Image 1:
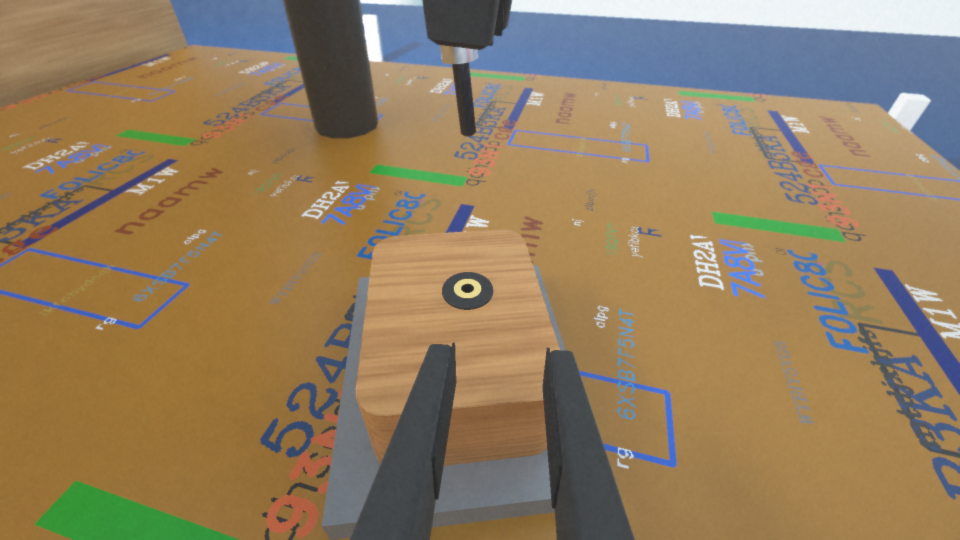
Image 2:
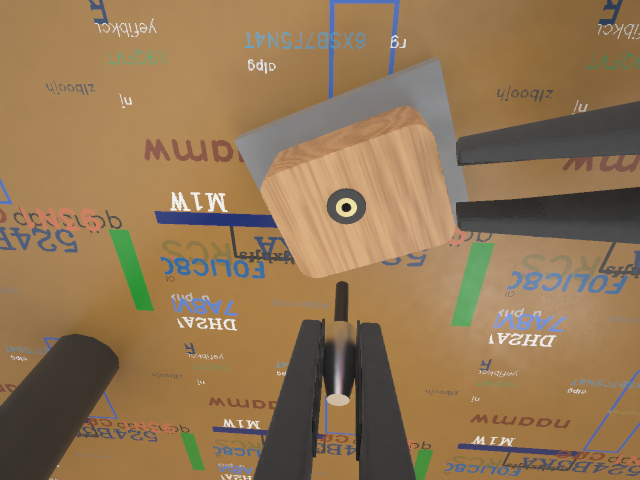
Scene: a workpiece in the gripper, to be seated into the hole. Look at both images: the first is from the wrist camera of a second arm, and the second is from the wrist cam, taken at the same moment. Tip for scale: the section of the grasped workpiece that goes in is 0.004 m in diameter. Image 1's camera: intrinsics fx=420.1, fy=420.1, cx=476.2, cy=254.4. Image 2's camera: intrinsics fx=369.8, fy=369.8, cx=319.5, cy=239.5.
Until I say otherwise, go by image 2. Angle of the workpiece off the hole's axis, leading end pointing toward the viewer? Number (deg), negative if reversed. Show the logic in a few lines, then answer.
If it were straight, the workpiece would be seen about 39° from end-on
It's seen about 45° from end-on
Its tail end leans 45 - 39 = 6° away from the viewer, so its leading end points toward the viewer
=> 6
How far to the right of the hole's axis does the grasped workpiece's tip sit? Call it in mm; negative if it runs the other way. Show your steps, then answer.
Leading end at (342, 284), hole at (346, 207)
Gap along the axis ≈ 54.6 mm
Pushed straight in, it lands at (344, 206)
Its miss has a component of 1.6 px to the left
Scale that way ≈ 2.28 px/mm
Offset = 1.6 / 2.28 = 0.7 mm
=> -0.7
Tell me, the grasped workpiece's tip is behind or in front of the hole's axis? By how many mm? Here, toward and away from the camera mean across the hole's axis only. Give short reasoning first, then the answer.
Image 2: leading end at (342, 284), hole at (346, 207)
Image 1: leading end at (468, 134), hole at (467, 288)
Let g be the gap along the axis, d the offset away from image 2's camera, and s the offset to the right in image 2
s ≈ -0.7 mm
In image 2 it looks 24.1 mm out along the axis: 0.45 g + 0.89 d = 24.1
In image 1 it looks 39.2 mm out along the axis: 0.71 g + 0.19 d - 0.67 s = 39.2
Solving: g = 54.7 mm, d = -0.6 mm
=> 0.6 mm in front
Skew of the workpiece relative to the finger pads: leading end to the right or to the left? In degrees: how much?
0 deg
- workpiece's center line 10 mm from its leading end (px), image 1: (464, 94)
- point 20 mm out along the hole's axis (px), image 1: (466, 241)
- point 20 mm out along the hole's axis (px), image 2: (345, 230)
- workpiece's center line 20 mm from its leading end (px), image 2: (340, 336)
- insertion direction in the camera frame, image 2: [0.07, -0.53, 0.85]
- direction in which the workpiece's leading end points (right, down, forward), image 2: [0.07, -0.62, 0.78]
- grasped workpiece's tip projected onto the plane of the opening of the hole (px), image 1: (470, 287)
